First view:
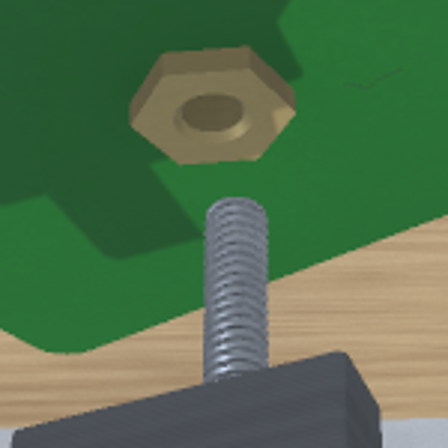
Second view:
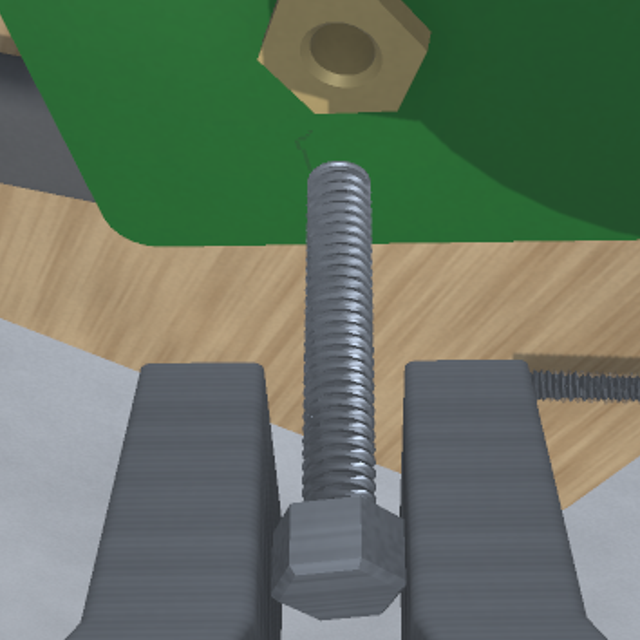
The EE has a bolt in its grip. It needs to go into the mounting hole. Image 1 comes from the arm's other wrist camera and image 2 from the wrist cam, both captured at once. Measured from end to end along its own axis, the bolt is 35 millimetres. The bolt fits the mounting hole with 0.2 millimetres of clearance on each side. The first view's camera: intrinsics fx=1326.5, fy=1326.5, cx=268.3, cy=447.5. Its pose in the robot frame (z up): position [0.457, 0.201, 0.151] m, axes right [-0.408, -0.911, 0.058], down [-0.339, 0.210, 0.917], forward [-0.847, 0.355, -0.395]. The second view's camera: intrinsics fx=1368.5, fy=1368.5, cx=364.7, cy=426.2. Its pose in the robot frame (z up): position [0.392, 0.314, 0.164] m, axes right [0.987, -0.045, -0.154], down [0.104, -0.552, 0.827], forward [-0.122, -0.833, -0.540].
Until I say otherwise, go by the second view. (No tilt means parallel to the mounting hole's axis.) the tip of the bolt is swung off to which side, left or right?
left
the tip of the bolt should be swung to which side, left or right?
right
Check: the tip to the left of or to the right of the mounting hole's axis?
right
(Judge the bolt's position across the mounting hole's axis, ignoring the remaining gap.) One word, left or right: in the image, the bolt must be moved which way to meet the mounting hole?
left
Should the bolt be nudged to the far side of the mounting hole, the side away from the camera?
No
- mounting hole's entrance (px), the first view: [213, 119]
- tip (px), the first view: [236, 216]
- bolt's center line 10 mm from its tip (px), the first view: [235, 315]
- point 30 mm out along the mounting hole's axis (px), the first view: [229, 445]
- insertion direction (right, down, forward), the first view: [-0.06, -0.92, 0.40]
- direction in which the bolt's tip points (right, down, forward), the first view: [-0.01, -0.84, 0.54]
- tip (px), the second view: [339, 181]
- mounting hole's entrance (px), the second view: [341, 55]
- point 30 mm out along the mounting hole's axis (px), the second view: [268, 356]
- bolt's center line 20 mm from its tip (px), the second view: [338, 398]
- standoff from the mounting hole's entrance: 11.3 mm
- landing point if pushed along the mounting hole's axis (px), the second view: [361, 79]
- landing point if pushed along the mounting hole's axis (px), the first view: [229, 100]
